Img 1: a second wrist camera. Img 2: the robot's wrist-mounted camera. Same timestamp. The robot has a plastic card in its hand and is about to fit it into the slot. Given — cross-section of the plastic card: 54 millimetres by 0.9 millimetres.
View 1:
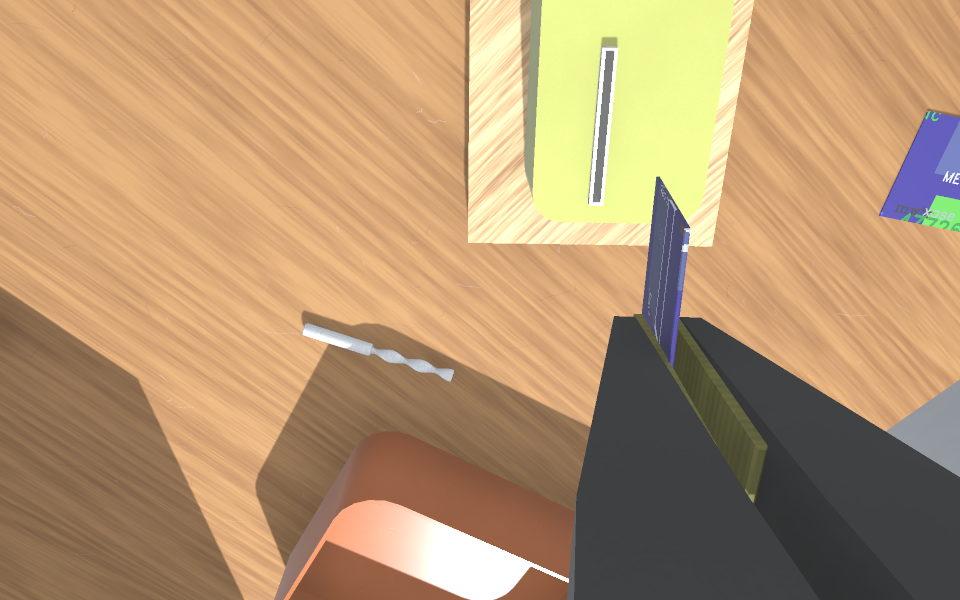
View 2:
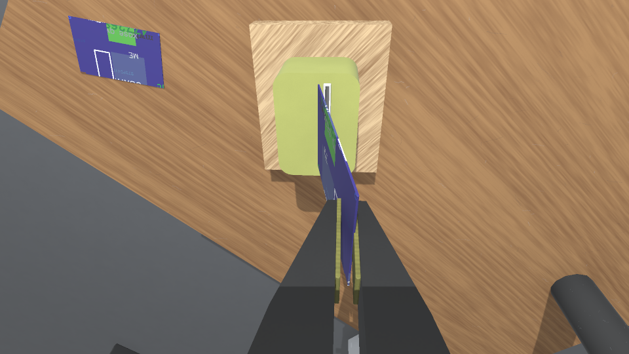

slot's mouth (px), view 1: (603, 130)
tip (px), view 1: (647, 271)
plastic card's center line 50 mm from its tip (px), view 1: (656, 325)
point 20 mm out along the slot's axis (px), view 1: (613, 139)
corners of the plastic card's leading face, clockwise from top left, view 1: (655, 181), (659, 181), (640, 354), (637, 354)
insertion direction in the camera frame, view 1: [0.00, -0.40, 0.92]
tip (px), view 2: (318, 128)
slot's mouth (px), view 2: (326, 120)
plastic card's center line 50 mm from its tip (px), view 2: (334, 185)
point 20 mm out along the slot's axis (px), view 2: (325, 130)
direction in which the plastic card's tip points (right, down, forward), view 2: [-0.14, -0.64, 0.75]
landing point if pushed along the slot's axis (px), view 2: (324, 86)
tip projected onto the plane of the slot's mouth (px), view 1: (601, 202)
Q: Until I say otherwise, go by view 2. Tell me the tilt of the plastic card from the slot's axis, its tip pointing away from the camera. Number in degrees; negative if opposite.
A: -6
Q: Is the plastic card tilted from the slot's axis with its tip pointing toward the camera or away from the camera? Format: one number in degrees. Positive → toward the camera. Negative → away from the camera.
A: 6
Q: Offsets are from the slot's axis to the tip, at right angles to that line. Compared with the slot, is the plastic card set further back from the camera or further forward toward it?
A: Further forward
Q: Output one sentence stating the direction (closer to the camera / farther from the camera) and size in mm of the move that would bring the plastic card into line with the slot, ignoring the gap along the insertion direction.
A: Move it 28 mm farther from the camera.
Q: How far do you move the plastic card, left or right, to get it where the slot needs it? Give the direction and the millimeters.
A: 5 mm right
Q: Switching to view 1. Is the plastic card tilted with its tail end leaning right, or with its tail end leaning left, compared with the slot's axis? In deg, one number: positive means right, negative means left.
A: -12
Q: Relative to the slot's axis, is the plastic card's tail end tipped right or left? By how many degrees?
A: left, 12°
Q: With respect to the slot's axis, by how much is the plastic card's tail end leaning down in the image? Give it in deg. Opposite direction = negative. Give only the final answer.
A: -7
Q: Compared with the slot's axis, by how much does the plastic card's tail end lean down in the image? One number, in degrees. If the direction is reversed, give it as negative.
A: -7
